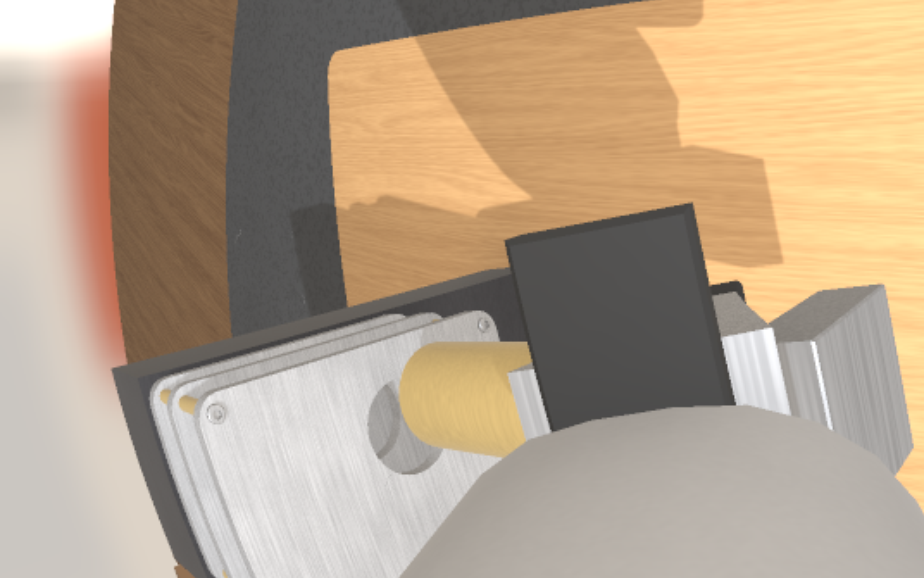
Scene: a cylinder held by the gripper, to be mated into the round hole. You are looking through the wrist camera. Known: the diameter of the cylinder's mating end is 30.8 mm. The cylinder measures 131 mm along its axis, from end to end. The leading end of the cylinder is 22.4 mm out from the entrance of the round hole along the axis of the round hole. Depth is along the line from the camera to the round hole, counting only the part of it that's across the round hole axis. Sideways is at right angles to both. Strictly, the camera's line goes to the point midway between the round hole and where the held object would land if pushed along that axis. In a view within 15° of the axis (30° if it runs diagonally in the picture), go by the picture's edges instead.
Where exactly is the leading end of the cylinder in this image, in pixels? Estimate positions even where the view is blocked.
(438,394)

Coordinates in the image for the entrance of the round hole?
(409,426)

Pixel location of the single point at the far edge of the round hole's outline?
(447,430)

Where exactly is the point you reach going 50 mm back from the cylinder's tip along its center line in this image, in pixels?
(557,402)

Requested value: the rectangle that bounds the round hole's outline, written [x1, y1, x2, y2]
[367, 377, 447, 474]

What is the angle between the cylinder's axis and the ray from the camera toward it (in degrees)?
36 degrees

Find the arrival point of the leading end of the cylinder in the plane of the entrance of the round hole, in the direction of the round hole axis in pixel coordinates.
(397,390)

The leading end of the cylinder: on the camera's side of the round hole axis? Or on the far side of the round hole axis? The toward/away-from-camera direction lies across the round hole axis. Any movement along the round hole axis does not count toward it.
Camera's side

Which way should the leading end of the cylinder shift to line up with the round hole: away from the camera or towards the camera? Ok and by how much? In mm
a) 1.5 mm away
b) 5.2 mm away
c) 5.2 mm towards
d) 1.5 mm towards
b
